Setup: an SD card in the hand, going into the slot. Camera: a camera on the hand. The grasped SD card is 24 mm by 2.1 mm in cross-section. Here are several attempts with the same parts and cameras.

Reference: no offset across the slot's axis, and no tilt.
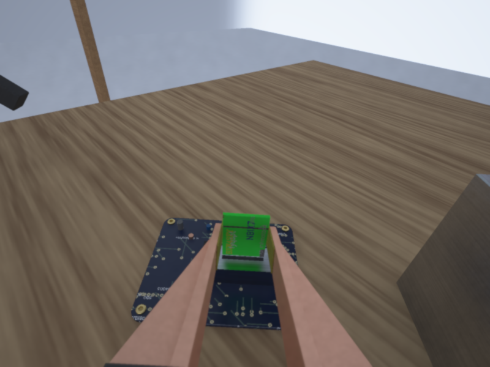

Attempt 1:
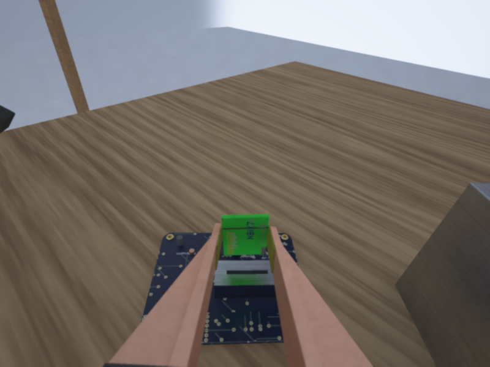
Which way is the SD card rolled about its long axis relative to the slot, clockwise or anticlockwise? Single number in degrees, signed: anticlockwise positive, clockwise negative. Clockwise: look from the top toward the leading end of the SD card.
-0.3
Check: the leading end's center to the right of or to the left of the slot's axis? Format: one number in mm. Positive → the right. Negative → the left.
-2.7
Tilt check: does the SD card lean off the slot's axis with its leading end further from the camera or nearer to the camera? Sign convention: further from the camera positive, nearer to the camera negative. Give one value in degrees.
+2.9
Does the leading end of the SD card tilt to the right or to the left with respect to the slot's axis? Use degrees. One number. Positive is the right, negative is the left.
+2.5
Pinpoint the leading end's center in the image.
x=244, y=253
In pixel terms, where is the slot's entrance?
x=247, y=272
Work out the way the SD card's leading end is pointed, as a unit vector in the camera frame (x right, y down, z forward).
[-0.01, 0.76, 0.65]
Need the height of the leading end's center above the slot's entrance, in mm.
10.1 mm

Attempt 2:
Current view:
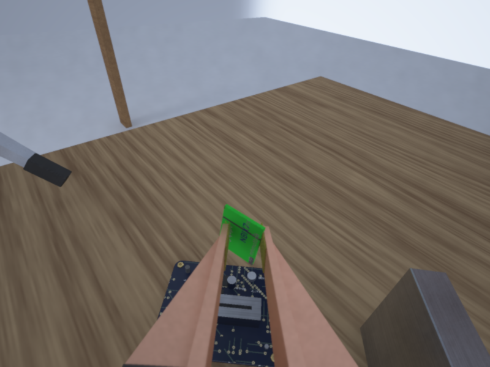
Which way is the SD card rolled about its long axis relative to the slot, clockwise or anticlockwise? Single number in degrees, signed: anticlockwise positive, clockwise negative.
-29.1
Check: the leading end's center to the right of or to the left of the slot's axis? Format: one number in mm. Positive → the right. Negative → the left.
-2.0
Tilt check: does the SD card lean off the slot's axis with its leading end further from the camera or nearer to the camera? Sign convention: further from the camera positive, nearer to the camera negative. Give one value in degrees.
+0.7
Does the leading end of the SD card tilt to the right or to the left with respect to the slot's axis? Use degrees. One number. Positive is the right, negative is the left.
-6.0
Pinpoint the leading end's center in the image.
x=235, y=252
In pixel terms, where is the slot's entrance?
x=235, y=306
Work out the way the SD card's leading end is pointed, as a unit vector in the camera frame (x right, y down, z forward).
[-0.16, 0.75, 0.65]
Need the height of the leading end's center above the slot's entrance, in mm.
67.1 mm

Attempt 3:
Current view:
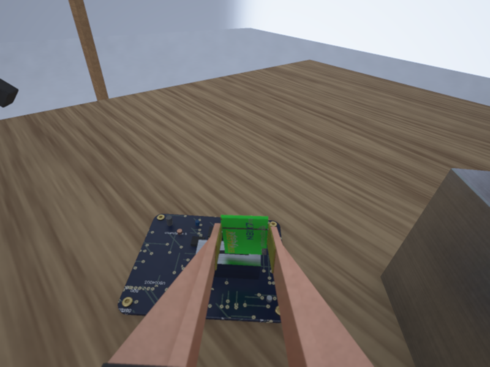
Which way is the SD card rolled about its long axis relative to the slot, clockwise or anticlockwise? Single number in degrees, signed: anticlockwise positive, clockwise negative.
-2.0
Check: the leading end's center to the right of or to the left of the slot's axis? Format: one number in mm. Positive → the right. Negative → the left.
+10.1
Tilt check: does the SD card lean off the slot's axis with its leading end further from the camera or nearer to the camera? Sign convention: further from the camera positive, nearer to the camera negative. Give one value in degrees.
+4.7
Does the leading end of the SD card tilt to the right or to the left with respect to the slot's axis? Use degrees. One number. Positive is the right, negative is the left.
+4.6
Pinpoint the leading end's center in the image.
x=245, y=252
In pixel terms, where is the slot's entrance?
x=228, y=252
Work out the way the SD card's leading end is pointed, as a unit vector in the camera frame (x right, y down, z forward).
[0.02, 0.74, 0.67]
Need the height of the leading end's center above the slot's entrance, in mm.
3.6 mm

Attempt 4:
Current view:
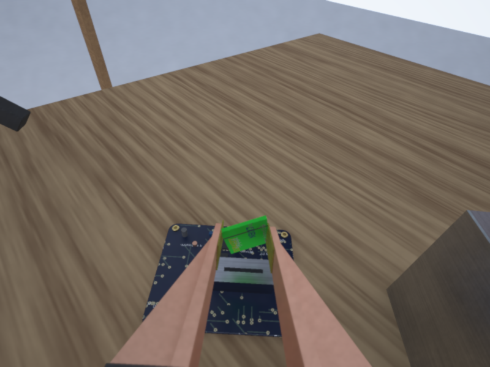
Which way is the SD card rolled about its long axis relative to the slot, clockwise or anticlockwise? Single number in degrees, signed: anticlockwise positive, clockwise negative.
+16.7
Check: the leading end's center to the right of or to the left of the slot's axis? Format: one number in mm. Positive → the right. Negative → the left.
+2.3
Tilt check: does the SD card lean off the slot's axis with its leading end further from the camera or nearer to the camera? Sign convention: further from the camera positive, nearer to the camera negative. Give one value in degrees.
+13.2
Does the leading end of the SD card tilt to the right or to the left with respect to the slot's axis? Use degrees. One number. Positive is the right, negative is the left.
+8.9
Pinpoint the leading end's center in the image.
x=250, y=246
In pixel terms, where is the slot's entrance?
x=243, y=270
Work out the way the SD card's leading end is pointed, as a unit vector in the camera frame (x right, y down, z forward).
[0.12, 0.55, 0.83]
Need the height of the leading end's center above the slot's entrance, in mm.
18.8 mm
